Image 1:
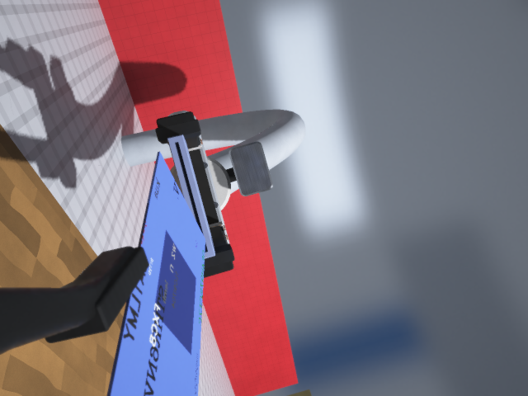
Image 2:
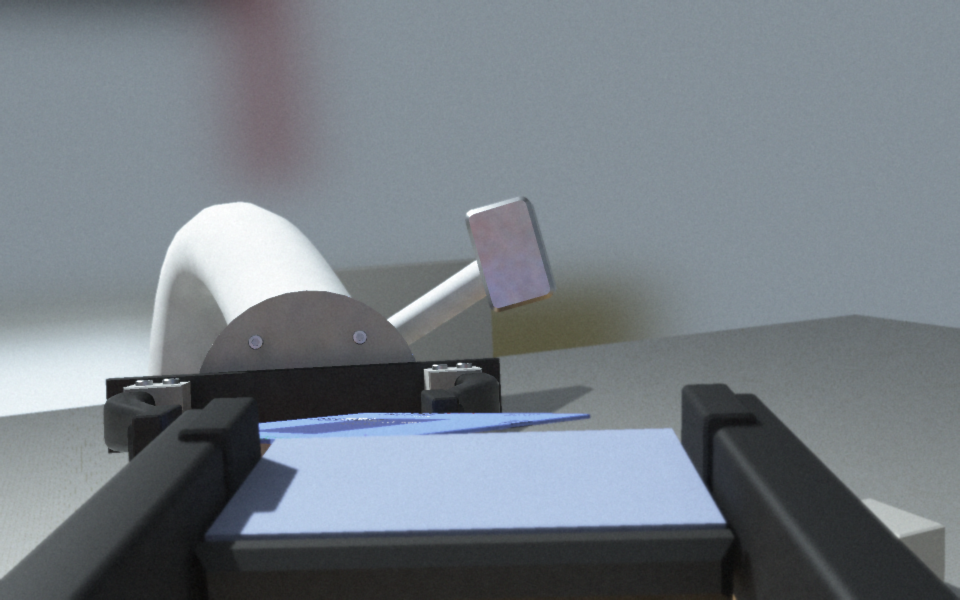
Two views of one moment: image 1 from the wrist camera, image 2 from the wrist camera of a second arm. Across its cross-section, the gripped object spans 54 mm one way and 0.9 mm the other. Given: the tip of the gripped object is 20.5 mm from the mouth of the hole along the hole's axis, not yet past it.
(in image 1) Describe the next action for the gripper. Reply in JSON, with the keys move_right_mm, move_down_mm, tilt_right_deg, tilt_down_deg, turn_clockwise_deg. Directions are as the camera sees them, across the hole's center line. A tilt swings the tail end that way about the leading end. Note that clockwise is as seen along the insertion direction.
{"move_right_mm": 2.4, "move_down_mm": -0.1, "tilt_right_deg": 3, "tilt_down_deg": -42, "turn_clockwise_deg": 3}

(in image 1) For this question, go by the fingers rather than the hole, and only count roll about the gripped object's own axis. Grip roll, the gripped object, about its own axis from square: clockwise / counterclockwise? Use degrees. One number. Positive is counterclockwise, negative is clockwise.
-1
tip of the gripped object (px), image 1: (184, 200)
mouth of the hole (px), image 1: (191, 197)
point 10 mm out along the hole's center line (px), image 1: (191, 198)
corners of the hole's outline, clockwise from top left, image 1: (175, 143), (178, 143), (207, 250), (204, 251)
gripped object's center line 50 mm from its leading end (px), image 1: (172, 306)
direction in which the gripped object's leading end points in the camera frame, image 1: [-0.07, -0.70, 0.71]
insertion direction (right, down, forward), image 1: [-0.16, -0.05, 0.99]
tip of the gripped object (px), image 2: (480, 429)
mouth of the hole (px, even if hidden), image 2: (474, 456)
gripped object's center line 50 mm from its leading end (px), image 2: (341, 426)
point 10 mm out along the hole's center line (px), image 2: (475, 435)
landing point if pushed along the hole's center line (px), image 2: (477, 471)
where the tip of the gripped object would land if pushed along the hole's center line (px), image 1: (186, 198)

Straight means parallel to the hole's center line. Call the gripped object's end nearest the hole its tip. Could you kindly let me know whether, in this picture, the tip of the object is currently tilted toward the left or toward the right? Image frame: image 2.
The tip is tilted toward the right.

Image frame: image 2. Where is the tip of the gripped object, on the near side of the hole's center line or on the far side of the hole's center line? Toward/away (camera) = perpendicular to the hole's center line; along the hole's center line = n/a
far side

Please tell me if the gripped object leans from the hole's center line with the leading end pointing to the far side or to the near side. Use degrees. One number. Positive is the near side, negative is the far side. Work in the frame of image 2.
20

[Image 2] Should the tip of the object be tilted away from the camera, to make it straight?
Yes
